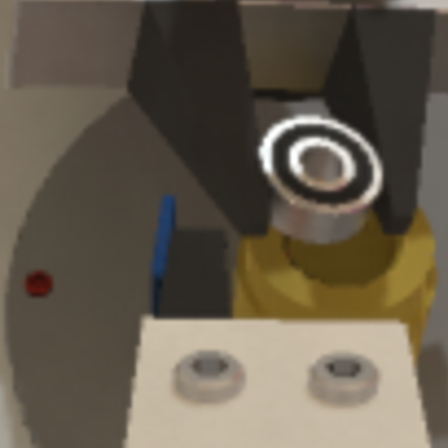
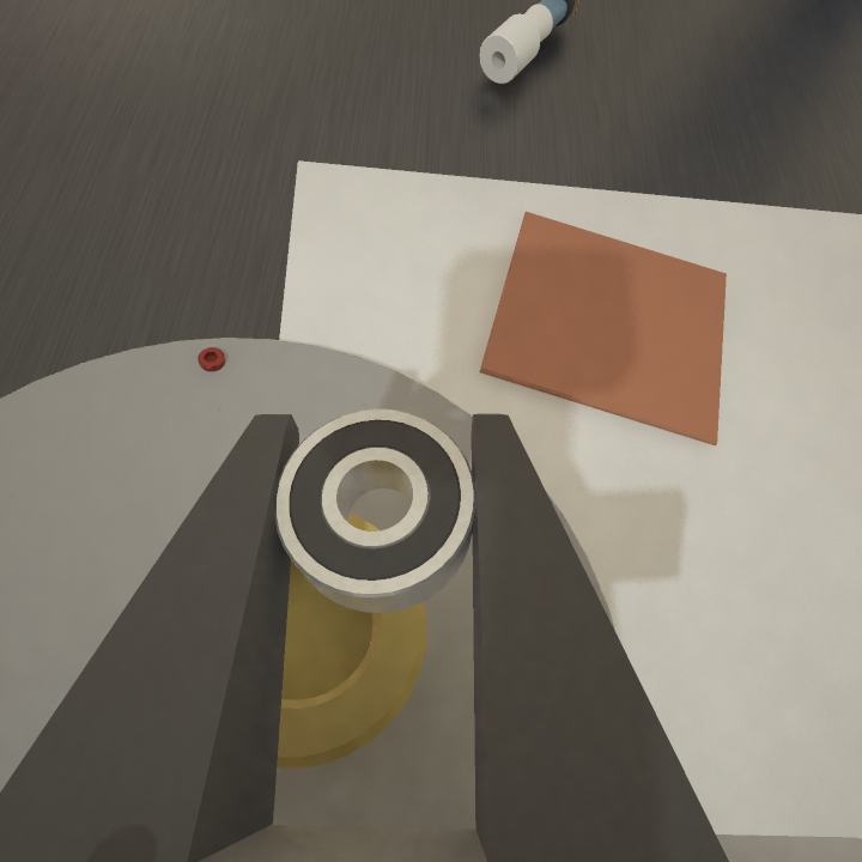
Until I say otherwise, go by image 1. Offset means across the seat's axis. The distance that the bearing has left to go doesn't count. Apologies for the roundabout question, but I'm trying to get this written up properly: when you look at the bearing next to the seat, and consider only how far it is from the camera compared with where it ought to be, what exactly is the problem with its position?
It's too close to the camera
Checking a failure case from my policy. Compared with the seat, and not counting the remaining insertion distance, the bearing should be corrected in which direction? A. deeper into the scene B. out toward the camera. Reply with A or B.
A
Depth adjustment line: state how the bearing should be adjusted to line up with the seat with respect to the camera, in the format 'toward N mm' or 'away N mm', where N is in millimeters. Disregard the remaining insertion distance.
away 12 mm
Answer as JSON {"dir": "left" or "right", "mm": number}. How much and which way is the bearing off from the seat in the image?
{"dir": "left", "mm": 7}
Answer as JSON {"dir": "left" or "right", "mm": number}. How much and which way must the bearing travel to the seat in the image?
{"dir": "right", "mm": 7}
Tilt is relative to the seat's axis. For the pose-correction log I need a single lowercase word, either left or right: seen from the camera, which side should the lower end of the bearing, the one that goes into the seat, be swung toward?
right
